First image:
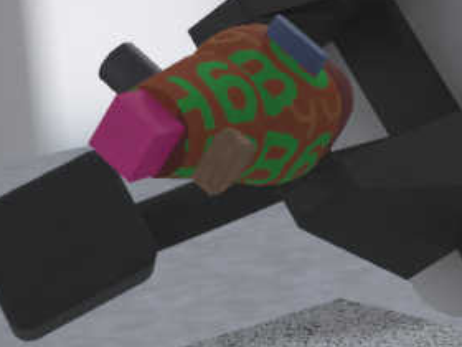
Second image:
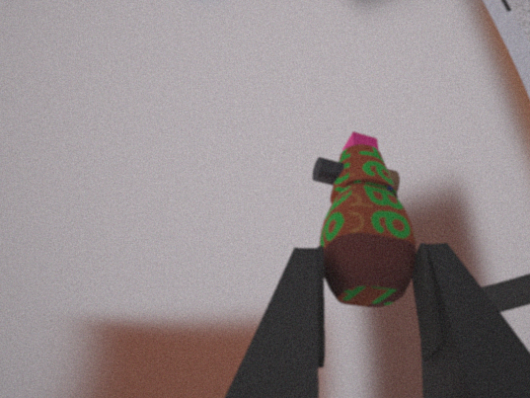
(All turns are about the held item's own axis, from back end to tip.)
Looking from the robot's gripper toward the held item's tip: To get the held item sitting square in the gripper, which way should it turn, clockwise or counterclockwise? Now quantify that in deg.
counterclockwise, 20 deg

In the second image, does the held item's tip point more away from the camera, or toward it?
away

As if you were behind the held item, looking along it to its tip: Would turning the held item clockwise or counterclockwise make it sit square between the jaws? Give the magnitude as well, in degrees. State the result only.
counterclockwise, 20 deg

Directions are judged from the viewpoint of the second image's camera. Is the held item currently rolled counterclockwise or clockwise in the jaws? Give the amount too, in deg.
clockwise, 20 deg
